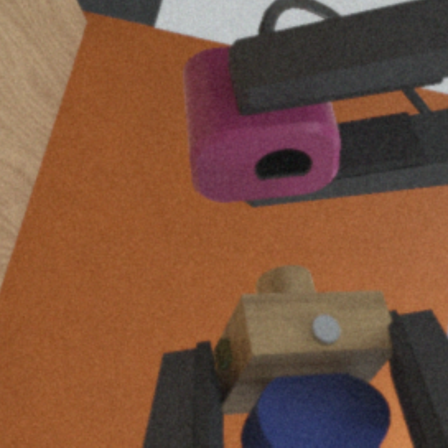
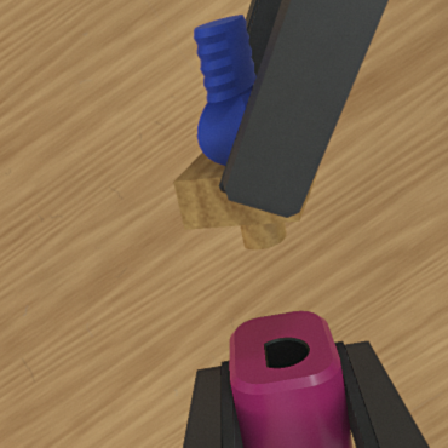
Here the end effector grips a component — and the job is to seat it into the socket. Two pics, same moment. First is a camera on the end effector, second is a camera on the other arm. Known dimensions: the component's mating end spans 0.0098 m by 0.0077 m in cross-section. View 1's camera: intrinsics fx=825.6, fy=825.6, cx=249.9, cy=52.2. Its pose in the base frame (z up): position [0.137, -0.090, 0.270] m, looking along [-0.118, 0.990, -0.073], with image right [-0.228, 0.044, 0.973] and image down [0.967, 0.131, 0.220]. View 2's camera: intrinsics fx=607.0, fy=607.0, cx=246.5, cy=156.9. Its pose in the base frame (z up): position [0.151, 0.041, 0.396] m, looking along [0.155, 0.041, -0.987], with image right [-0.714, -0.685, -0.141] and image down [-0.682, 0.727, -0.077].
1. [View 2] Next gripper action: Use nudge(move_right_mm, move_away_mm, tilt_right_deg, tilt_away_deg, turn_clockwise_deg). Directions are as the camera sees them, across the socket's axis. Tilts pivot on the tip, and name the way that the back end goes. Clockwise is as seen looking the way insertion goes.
nudge(0.0, -3.5, 1, 3, -17)
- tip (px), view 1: x=282, y=279
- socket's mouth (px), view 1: x=283, y=167
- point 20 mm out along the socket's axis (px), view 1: x=299, y=258
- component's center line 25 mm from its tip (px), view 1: x=316, y=428
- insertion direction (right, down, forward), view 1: [-0.12, -0.71, 0.70]
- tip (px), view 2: x=262, y=239
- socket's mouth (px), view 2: x=282, y=352
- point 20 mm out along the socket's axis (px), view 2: x=266, y=262
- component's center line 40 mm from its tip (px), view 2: x=223, y=41
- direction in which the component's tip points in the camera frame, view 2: [0.19, 0.94, 0.28]
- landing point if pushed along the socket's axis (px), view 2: x=280, y=343
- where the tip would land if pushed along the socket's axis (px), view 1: x=265, y=168
